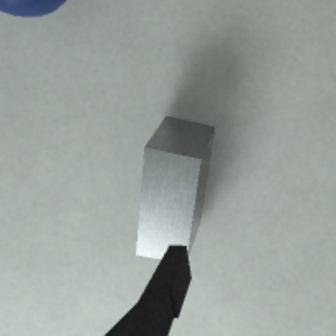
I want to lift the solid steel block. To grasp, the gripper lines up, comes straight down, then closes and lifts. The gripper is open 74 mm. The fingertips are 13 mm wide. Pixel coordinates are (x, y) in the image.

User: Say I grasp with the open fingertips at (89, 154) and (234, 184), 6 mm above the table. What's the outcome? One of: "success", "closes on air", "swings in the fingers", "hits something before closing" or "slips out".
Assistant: success
